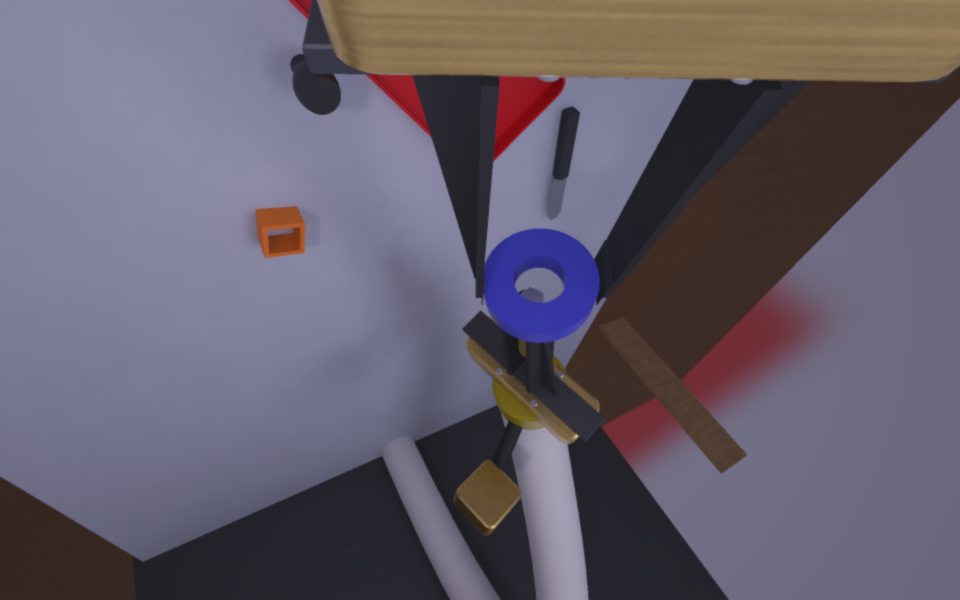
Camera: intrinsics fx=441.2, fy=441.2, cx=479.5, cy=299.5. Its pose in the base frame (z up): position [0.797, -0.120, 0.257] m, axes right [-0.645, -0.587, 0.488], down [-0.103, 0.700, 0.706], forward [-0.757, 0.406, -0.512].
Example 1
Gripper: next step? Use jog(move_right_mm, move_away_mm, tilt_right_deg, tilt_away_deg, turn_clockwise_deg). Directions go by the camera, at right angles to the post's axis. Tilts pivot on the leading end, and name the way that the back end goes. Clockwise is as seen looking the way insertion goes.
jog(-2.8, -0.3, 0, 0, 0)
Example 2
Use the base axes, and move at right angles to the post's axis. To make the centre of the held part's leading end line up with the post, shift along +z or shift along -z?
-z
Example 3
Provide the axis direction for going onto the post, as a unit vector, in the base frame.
[-0.79, 0.59, -0.15]
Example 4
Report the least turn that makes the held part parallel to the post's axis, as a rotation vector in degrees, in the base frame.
[0, 0, 0]
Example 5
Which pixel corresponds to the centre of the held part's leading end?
(538, 290)
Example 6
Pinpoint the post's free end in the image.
(532, 298)
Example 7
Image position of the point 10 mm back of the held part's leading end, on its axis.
(539, 280)
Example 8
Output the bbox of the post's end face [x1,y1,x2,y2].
[521, 289, 542, 308]
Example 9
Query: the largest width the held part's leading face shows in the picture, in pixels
111
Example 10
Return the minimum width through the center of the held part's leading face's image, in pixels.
100
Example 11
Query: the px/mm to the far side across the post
2.0
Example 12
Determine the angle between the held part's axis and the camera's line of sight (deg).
24.1
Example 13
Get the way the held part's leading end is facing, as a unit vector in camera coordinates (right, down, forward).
[0.09, 0.39, 0.92]
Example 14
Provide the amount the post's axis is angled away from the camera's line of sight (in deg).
22.9
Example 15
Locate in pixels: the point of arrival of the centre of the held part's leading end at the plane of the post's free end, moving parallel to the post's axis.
(538, 298)
